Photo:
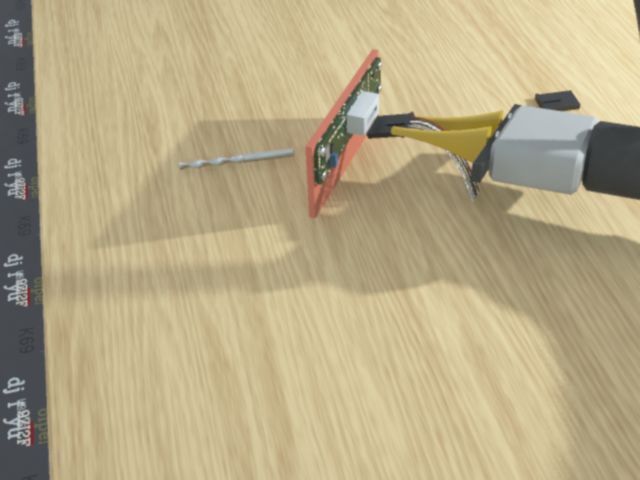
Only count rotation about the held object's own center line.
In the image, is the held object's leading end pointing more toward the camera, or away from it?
Away

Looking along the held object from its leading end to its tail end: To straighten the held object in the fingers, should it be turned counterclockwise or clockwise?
Counterclockwise
